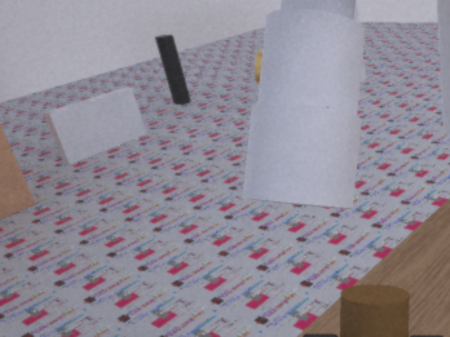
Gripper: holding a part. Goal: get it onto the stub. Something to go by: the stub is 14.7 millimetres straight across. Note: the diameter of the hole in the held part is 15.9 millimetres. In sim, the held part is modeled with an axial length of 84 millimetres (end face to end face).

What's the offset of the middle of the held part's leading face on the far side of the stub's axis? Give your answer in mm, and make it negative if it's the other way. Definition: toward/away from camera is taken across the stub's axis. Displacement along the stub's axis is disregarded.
16

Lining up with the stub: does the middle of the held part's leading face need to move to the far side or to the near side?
Near side

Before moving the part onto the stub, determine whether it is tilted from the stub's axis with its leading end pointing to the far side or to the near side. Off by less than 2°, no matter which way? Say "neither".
Near side

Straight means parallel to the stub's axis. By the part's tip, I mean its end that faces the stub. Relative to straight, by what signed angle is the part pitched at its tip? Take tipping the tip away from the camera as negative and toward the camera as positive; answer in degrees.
+6°

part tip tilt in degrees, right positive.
-5

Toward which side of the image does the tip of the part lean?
Left

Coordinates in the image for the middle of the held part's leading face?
(298, 203)

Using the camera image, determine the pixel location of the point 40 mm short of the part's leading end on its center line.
(315, 35)

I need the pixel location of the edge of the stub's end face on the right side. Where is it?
(409, 293)

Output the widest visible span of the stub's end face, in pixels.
69 px

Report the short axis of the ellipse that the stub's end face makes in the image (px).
20 px

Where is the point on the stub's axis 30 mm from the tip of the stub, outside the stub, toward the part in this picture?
(378, 152)

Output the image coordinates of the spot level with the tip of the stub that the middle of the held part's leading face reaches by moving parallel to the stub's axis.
(297, 274)
